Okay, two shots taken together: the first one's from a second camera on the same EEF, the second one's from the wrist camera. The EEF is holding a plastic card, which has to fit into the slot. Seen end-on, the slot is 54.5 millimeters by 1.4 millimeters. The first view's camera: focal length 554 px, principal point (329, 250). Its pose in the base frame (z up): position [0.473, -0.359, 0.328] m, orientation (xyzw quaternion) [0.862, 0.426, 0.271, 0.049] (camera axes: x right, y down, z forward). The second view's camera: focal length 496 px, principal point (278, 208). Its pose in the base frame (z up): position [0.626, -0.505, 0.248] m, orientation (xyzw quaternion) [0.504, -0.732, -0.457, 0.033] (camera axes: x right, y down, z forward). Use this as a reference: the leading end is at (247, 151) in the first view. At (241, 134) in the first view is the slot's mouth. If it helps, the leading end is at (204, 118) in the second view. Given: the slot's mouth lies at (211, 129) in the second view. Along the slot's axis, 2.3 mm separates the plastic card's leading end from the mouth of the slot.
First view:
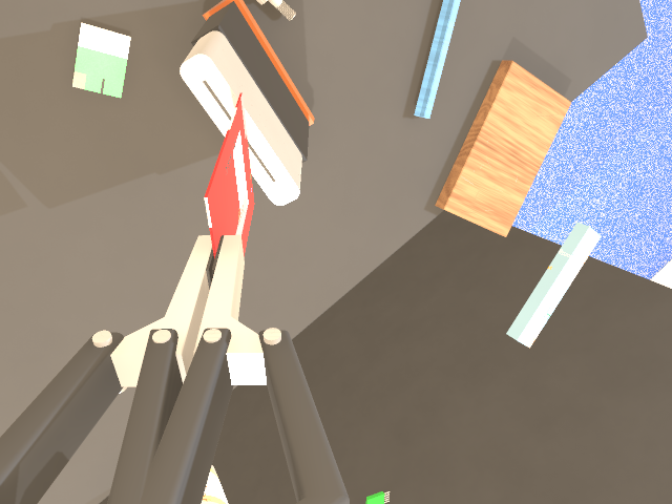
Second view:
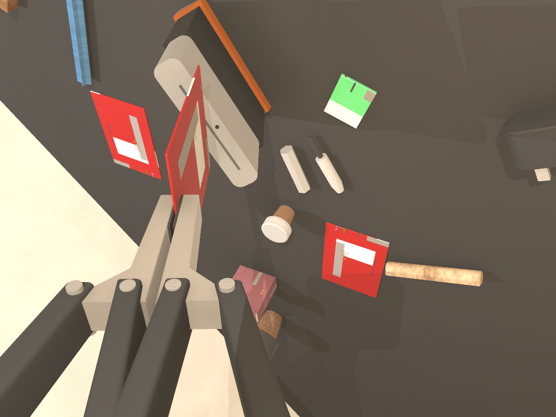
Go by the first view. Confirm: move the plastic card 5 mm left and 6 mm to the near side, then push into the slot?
No. Turn the plastic card 29° counterclockwise, as seen from its back end. Then make that move, and push it straight in.
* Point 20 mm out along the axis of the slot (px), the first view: (235, 153)
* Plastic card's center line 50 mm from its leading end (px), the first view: (232, 211)
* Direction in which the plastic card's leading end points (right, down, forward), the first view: [-0.01, -0.59, 0.81]
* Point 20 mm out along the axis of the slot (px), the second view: (207, 148)
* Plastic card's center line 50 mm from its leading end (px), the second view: (190, 169)
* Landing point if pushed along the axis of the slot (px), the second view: (205, 116)
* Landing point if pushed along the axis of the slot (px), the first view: (248, 149)
